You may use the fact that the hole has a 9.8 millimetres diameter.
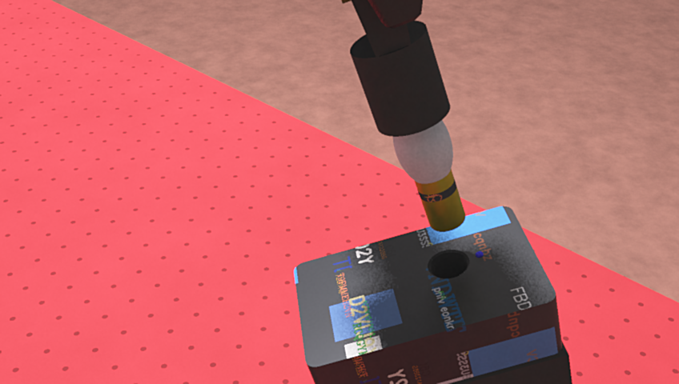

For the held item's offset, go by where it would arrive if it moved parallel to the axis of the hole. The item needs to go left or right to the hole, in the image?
Left
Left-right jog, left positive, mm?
2.2 mm
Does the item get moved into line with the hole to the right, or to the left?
left
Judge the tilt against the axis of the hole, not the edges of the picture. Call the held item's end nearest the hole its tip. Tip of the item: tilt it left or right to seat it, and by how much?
Left by 5°
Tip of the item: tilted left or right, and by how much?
Right by 5°
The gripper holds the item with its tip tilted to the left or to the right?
The tip is tilted to the right.
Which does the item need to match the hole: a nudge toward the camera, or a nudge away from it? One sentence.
It needs a nudge toward the camera.
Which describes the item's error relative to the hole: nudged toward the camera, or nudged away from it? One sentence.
It's nudged away from the camera.
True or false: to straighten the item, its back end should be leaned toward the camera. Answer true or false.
true
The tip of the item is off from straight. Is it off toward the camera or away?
toward
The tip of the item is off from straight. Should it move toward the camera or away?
away
